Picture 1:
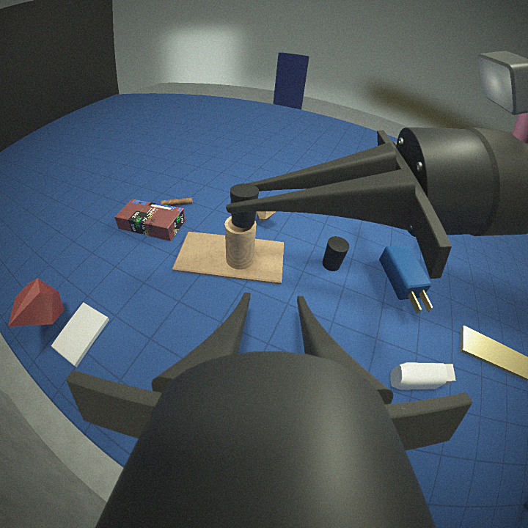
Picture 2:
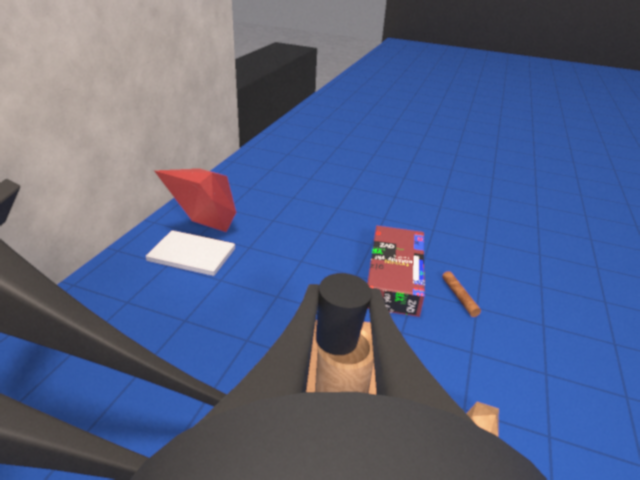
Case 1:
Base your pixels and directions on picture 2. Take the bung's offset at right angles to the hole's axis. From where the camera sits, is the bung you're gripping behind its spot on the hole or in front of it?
In front
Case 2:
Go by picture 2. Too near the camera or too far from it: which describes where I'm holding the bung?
Too near the camera.
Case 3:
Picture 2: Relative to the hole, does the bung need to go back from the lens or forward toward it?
Back from the lens, 2.8 mm.
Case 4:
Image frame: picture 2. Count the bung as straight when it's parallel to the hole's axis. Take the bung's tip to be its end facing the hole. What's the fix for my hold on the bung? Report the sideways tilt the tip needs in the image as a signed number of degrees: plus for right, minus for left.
3.3°
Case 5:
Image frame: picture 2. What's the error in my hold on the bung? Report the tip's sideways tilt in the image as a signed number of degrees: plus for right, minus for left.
-3.3°
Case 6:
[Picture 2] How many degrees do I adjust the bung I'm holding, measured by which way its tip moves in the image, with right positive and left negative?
3.3°
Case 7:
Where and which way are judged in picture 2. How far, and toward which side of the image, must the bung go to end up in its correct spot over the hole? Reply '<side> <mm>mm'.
right 4.0mm
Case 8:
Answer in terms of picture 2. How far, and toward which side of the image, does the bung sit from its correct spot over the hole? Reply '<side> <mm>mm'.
left 4.0mm
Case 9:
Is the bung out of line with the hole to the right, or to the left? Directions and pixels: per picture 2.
left
